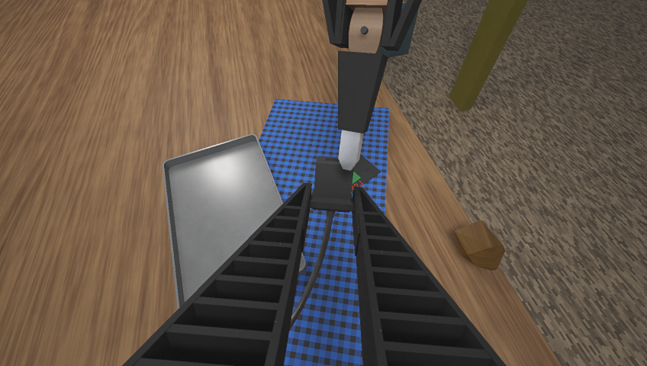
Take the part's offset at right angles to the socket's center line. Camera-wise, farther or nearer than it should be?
Nearer
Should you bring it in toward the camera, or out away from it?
Out away from it
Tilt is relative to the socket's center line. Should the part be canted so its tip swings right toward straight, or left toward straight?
Right
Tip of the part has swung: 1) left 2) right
1
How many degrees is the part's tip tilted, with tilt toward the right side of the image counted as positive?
-2°
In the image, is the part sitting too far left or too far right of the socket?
Right
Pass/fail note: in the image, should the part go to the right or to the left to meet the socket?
To the left
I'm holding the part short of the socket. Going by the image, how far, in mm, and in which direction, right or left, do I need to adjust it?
5.9 mm, left
